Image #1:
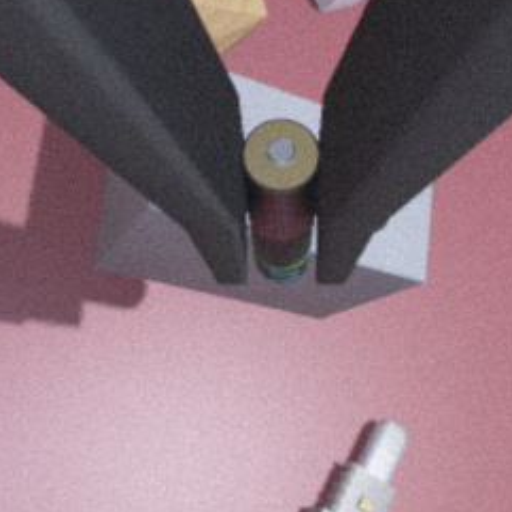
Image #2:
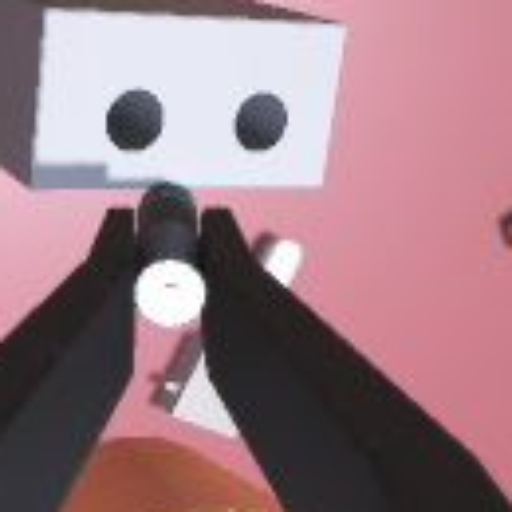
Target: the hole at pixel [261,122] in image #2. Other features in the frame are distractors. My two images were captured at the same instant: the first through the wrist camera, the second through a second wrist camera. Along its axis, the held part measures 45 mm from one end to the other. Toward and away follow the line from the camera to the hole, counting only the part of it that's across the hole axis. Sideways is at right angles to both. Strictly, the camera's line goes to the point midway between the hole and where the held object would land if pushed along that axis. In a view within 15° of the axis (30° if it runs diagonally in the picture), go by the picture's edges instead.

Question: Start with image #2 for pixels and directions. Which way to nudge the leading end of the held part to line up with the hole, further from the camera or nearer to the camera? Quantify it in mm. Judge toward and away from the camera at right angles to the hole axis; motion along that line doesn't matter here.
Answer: 11 mm further
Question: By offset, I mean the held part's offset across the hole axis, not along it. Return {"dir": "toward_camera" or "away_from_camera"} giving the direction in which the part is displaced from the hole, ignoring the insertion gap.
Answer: {"dir": "toward_camera"}
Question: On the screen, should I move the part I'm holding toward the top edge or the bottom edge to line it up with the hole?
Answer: top
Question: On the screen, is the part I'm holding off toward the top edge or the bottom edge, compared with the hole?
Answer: bottom
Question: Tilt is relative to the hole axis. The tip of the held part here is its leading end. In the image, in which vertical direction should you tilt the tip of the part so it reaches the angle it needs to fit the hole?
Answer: Down
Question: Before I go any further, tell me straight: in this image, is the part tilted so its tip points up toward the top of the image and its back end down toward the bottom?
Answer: Yes
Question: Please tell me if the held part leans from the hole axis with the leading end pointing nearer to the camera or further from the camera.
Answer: Further
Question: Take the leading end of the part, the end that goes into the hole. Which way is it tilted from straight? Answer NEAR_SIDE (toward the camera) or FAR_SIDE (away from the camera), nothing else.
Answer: FAR_SIDE
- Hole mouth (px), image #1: x=367, y=206
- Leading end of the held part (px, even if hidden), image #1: x=282, y=256
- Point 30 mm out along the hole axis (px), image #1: x=462, y=153
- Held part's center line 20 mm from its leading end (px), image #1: x=281, y=218
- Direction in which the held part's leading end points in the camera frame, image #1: [0.00, 0.18, 0.98]
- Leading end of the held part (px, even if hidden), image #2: x=167, y=209
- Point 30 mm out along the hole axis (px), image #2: x=355, y=162
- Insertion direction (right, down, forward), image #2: [-0.41, -0.31, 0.86]
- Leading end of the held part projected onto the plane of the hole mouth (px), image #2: x=162, y=206
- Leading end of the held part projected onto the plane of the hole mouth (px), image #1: x=277, y=258
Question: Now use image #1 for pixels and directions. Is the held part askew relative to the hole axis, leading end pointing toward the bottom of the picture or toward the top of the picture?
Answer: Down
